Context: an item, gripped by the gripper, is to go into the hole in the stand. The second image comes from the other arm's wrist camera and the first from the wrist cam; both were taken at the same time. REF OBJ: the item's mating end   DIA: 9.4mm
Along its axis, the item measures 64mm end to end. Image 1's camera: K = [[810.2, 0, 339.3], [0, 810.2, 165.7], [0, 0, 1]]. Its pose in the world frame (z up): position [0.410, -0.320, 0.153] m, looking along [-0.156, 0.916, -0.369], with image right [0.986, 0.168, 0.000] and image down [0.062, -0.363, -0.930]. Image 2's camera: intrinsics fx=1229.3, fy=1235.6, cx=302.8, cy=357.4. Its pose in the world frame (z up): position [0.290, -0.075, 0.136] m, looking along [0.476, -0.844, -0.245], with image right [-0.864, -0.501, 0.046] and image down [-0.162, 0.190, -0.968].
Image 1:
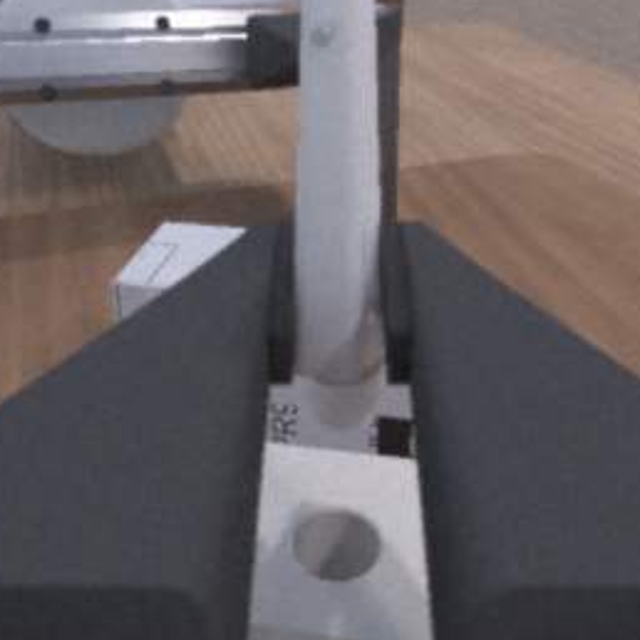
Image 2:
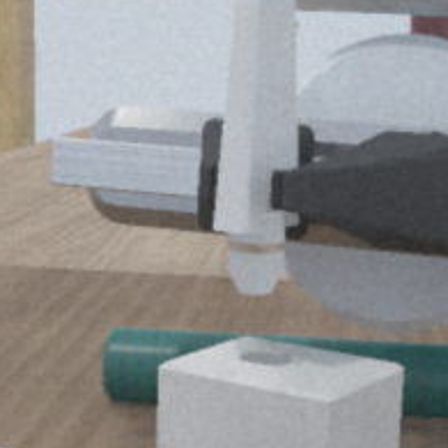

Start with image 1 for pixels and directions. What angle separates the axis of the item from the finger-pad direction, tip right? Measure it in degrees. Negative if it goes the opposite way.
0.1
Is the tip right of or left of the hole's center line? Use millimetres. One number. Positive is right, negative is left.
0
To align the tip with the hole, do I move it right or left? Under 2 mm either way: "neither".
neither
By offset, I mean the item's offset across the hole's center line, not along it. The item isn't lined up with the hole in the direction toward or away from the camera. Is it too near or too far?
Too far
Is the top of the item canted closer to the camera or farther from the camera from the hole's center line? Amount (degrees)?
Closer, 0.1°
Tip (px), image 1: (340, 413)
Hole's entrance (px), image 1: (336, 541)
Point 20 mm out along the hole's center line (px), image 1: (336, 389)
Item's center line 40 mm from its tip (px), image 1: (340, 55)
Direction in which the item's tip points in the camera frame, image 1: [0.00, 0.93, 0.37]
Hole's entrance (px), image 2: (266, 357)
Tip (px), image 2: (254, 291)
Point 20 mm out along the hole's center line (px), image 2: (271, 243)
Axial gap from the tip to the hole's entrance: 13 mm
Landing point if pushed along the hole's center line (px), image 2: (252, 363)
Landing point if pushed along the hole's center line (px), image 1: (340, 502)
